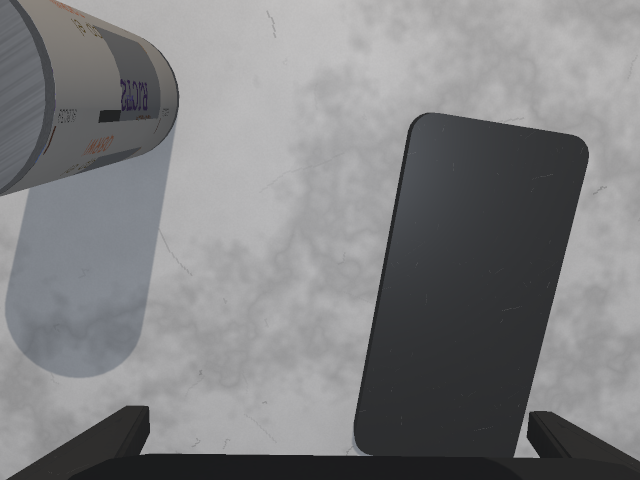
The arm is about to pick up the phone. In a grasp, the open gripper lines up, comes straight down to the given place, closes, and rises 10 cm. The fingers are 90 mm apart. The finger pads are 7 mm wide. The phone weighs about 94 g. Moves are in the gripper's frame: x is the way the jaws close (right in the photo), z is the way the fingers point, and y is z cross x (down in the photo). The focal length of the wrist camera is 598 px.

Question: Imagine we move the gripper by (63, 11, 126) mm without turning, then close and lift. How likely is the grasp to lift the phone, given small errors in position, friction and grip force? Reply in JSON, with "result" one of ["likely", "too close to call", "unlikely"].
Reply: {"result": "likely"}

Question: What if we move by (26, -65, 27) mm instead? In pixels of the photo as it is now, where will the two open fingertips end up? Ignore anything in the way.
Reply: (270, 137) and (614, 147)
